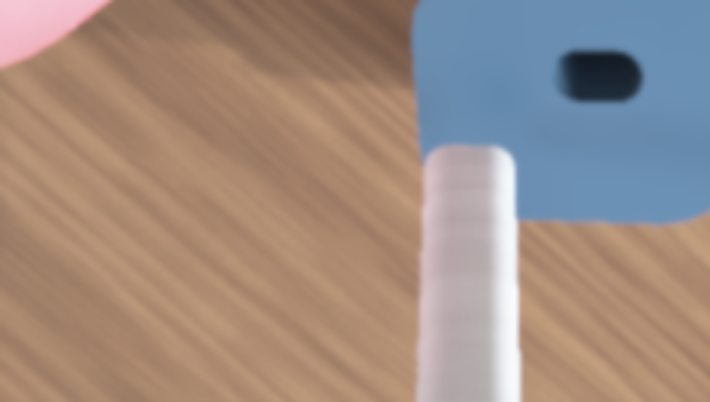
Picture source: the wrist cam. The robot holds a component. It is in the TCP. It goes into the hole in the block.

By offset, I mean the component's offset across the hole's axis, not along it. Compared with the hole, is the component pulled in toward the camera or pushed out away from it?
Pushed out
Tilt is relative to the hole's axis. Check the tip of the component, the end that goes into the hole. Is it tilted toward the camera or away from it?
Toward the camera
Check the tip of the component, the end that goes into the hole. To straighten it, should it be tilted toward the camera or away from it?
Away from it
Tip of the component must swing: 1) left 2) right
2
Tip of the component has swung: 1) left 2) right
1
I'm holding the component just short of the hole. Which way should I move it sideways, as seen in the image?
Right.
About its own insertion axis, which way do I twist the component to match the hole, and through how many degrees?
Counterclockwise, through 4 degrees.
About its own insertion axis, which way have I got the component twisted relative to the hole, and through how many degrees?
Clockwise, through 4 degrees.
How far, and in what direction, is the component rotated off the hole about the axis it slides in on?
4 degrees clockwise
